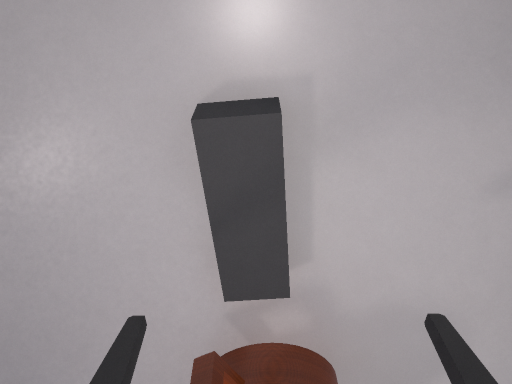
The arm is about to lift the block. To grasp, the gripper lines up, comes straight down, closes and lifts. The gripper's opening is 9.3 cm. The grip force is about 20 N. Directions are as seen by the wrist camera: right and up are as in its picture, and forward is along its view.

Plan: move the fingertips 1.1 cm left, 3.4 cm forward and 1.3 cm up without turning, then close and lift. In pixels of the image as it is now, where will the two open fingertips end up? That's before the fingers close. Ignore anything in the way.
[142, 261] and [361, 260]

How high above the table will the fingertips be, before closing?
1.1 cm

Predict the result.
It's held firmly, and lifts cleanly.
